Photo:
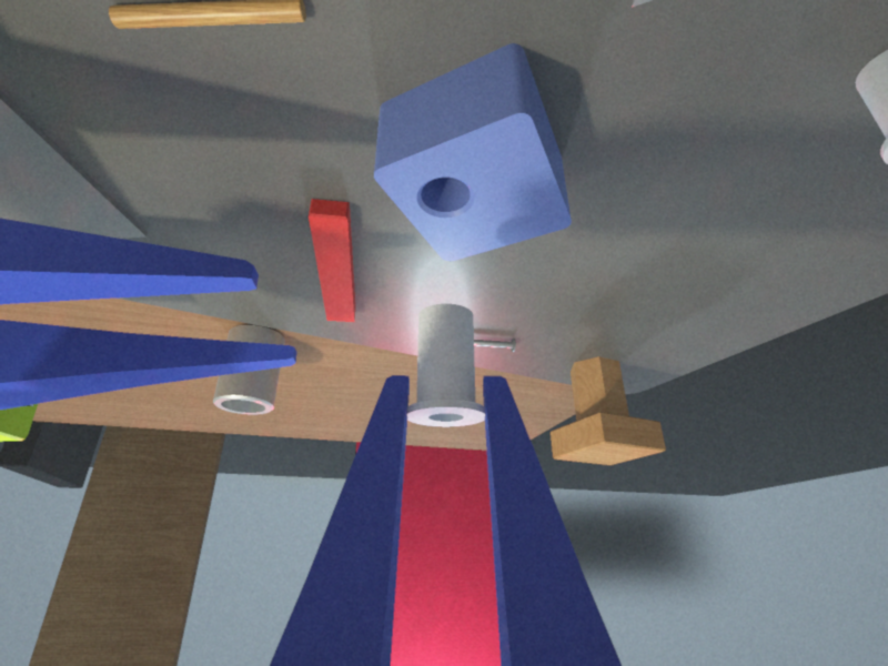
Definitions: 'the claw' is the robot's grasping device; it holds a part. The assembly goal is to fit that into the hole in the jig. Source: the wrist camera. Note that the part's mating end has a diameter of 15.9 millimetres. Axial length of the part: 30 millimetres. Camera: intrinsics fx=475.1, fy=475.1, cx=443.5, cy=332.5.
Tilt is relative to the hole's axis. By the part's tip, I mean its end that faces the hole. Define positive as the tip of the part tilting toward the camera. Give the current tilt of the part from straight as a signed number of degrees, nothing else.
3
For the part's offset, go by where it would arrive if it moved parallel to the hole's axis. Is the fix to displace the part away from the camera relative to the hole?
No
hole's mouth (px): (445, 198)
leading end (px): (446, 316)
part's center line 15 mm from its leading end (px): (446, 364)
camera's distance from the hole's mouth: 16.1 cm
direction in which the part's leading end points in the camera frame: [0.00, -0.92, 0.40]
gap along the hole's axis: 42 mm
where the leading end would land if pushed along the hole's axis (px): (445, 204)
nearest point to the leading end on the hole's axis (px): (445, 311)
